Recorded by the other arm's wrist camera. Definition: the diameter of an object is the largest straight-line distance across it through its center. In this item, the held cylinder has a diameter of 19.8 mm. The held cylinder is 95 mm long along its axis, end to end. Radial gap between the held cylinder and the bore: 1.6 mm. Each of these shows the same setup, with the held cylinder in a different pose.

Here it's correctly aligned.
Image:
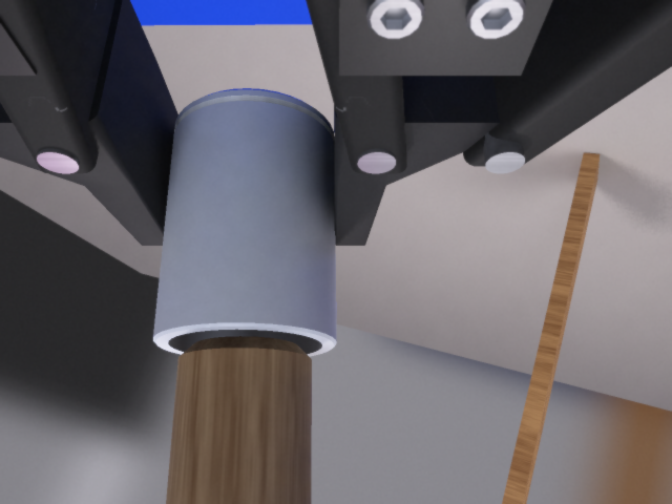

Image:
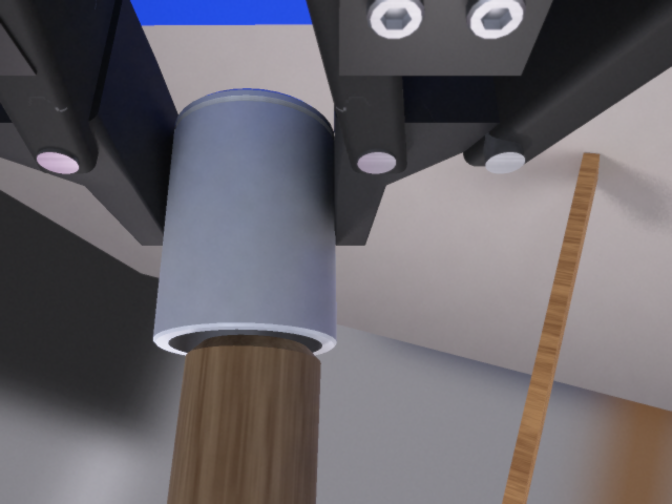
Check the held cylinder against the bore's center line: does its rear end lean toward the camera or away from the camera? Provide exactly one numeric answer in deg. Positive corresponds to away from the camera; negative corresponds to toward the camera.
-2
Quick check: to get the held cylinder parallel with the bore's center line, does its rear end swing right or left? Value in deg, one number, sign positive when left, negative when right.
-2
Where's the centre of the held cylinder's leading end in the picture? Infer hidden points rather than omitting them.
(255, 347)
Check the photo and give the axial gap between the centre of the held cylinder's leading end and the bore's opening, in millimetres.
0.5 mm

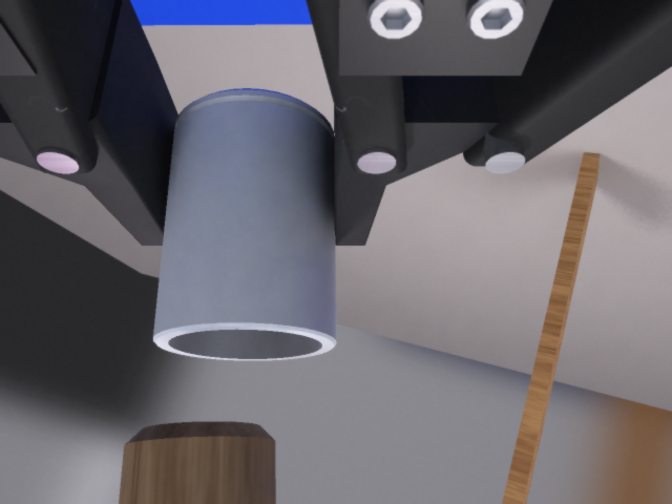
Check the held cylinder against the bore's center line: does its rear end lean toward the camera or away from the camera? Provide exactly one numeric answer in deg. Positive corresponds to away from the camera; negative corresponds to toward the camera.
-3
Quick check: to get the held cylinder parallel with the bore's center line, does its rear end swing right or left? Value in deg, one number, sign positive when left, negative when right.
2
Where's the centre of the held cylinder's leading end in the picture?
(202, 428)
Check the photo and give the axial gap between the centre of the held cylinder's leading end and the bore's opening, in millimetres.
12.2 mm

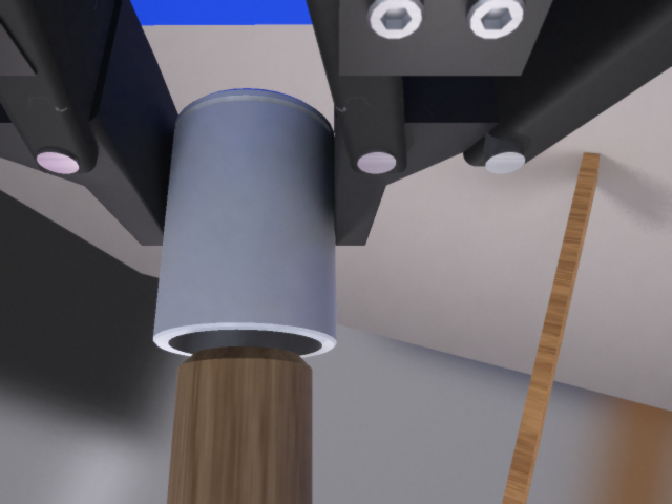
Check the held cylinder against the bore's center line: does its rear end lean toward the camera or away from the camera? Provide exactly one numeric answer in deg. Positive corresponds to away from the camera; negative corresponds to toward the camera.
0
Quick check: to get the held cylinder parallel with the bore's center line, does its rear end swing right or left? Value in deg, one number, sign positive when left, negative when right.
0
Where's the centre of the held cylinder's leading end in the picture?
(246, 356)
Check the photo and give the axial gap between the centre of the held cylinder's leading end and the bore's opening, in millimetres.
1.6 mm

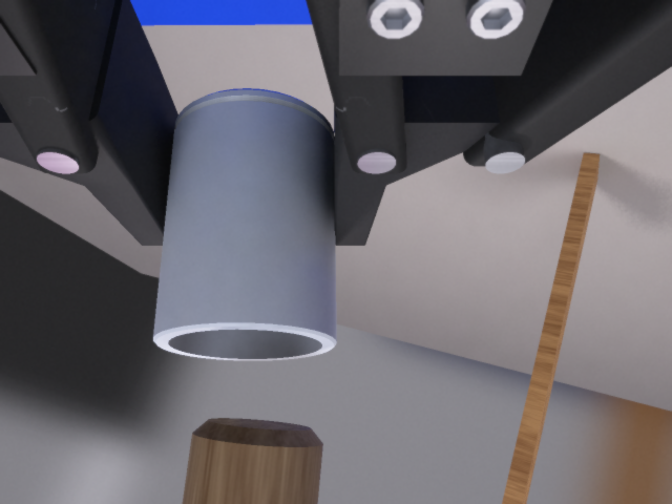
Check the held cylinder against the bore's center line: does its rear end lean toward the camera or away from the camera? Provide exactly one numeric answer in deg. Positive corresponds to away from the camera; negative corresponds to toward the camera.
8
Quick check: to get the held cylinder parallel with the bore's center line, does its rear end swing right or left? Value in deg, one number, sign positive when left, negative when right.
-5
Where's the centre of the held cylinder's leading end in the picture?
(260, 423)
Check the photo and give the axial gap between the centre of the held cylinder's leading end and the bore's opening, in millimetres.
11.1 mm

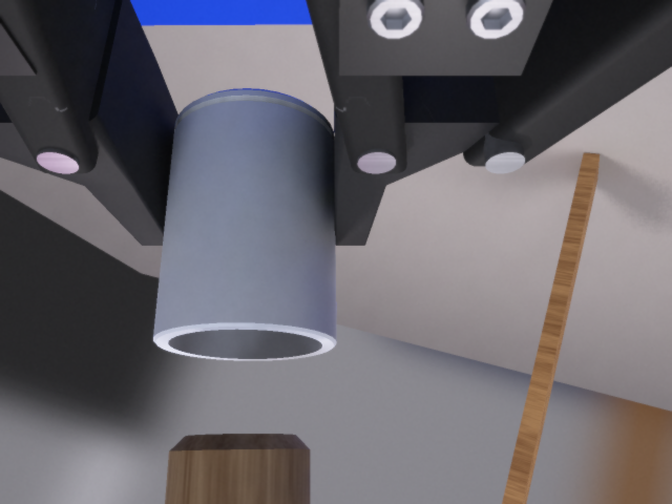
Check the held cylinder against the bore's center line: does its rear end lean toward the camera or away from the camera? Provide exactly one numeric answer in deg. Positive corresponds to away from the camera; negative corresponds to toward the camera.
1
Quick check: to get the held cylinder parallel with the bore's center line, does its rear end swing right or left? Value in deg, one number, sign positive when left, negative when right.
0
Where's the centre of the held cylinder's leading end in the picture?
(241, 435)
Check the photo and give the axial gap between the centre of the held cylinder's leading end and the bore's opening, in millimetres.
13.0 mm
